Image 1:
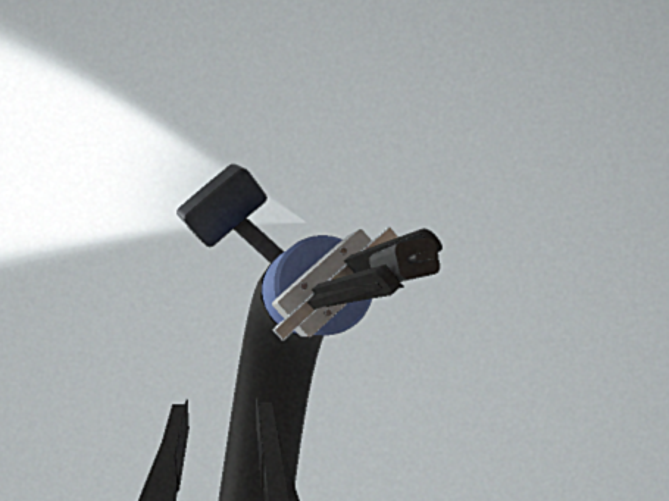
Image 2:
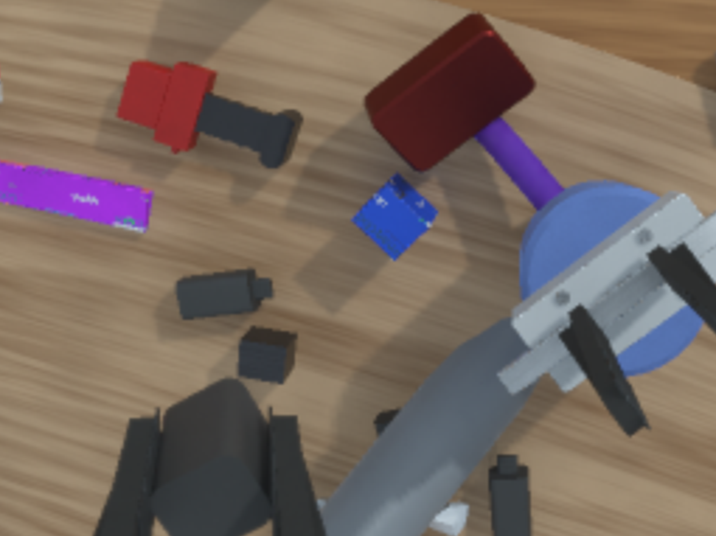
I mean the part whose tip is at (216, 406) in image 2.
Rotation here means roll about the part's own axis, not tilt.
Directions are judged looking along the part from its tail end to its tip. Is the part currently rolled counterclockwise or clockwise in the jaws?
counterclockwise
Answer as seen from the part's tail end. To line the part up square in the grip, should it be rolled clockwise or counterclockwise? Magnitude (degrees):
clockwise, 29 degrees
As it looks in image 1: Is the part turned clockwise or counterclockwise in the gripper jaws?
clockwise
